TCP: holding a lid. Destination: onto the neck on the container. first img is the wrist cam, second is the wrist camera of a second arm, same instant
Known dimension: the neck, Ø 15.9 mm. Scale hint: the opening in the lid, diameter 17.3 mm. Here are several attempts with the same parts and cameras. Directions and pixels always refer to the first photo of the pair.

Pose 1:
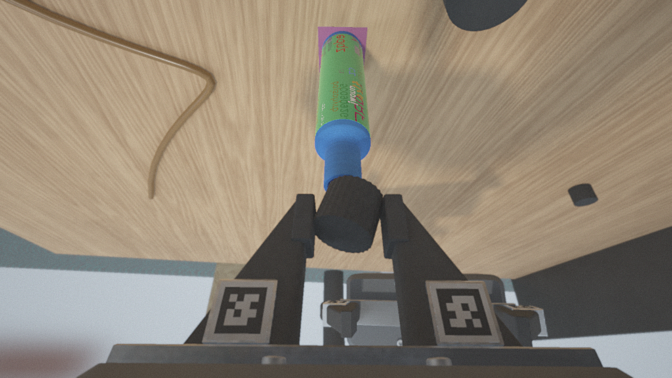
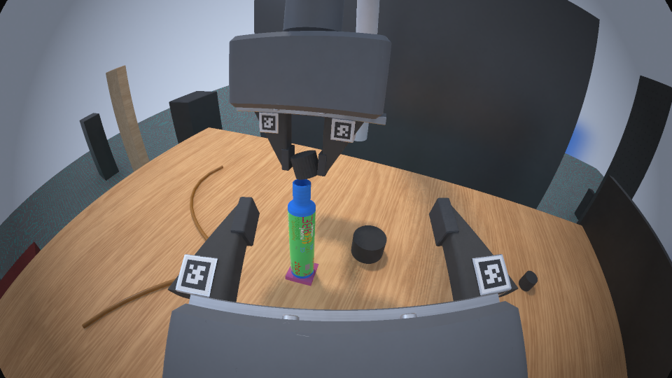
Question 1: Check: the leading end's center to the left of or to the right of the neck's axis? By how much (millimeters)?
4.9 mm right
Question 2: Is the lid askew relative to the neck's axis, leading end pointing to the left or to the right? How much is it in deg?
17.8° right
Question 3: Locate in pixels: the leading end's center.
(355, 196)
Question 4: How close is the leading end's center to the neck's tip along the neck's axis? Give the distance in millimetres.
6.9 mm

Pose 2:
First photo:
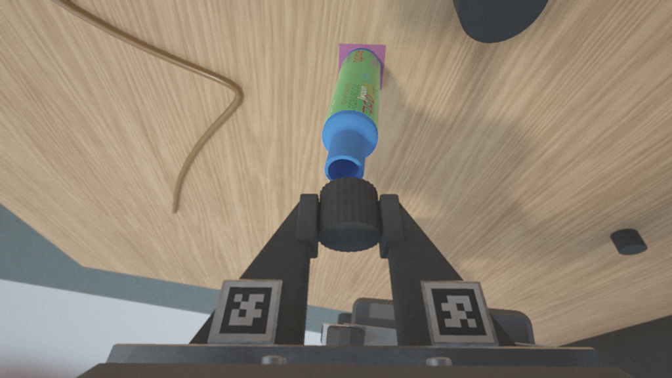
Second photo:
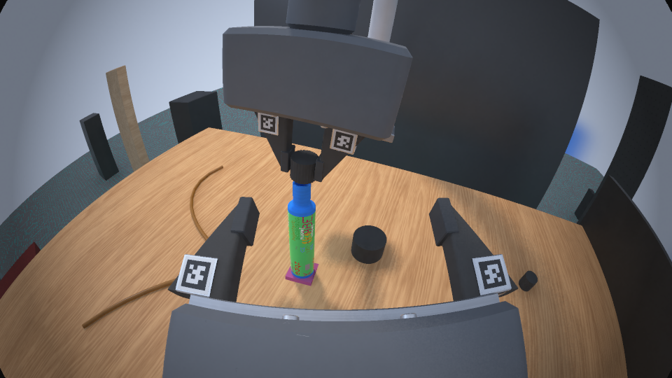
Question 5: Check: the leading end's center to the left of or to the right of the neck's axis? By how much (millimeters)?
3.1 mm right
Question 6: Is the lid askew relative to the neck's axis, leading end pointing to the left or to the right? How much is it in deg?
7.3° left
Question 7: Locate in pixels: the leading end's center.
(348, 195)
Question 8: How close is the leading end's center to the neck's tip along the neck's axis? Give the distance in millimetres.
8.6 mm

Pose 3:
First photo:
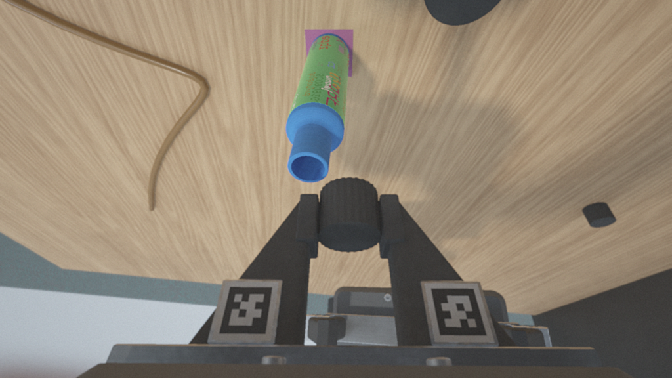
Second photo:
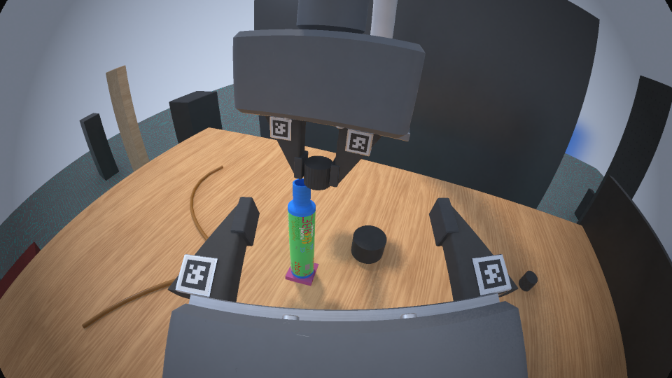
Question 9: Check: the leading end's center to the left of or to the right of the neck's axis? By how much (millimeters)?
16.6 mm right
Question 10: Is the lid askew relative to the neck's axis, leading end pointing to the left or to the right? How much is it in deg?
3.4° left
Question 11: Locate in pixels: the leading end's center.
(348, 195)
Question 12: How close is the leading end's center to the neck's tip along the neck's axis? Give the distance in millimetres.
6.6 mm
